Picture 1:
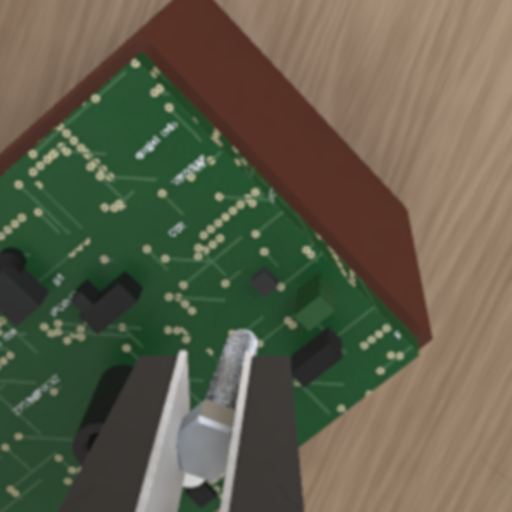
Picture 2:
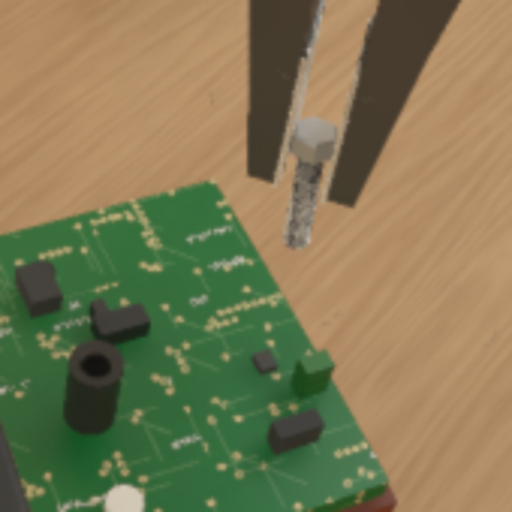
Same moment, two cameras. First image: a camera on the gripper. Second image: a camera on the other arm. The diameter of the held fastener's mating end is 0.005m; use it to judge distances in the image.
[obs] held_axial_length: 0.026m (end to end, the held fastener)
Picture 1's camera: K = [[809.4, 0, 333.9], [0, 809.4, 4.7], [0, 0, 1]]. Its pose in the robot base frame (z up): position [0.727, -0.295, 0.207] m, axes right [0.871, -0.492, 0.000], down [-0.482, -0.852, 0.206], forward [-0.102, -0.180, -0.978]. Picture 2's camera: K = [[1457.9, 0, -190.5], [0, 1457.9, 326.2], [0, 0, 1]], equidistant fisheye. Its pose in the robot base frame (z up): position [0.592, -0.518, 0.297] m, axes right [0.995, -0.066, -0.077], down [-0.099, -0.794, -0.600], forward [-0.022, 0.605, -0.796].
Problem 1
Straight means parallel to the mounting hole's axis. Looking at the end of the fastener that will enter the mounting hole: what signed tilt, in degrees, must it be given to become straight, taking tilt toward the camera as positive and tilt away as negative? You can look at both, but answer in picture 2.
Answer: -7°
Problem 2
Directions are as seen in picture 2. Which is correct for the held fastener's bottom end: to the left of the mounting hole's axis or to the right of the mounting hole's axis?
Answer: Right
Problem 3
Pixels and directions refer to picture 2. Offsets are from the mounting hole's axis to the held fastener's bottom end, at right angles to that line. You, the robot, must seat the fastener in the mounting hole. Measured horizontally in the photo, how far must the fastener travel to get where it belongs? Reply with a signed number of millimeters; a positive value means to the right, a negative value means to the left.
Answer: -31.2 mm
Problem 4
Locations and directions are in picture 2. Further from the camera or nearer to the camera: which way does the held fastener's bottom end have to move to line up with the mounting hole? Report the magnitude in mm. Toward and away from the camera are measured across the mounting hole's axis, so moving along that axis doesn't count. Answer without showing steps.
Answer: Nearer, 27.0 mm
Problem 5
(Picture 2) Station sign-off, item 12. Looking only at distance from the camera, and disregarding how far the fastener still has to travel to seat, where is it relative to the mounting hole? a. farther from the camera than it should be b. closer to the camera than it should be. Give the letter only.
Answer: a
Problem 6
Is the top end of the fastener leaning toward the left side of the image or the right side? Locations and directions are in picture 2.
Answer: Left side
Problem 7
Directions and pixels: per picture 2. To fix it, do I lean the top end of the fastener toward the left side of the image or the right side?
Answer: Right side
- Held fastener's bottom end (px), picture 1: (242, 343)
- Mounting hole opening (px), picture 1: (100, 448)
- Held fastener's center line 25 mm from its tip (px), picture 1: (208, 446)
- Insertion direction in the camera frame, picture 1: [0.00, -0.21, 0.98]
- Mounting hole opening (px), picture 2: (96, 363)
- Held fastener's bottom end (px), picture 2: (295, 241)
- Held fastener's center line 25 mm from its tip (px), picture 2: (315, 135)
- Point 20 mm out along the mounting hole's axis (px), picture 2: (105, 295)
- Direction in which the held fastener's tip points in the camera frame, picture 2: [0.09, 0.69, 0.71]
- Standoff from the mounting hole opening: 13.6 mm
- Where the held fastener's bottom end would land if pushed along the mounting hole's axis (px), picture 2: (282, 287)
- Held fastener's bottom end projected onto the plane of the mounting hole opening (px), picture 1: (251, 295)
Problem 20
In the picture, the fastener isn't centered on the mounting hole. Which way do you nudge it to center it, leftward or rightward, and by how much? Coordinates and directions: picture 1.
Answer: Leftward, 17.7 mm
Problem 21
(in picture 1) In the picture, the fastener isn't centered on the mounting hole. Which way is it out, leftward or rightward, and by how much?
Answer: Rightward, 17.7 mm
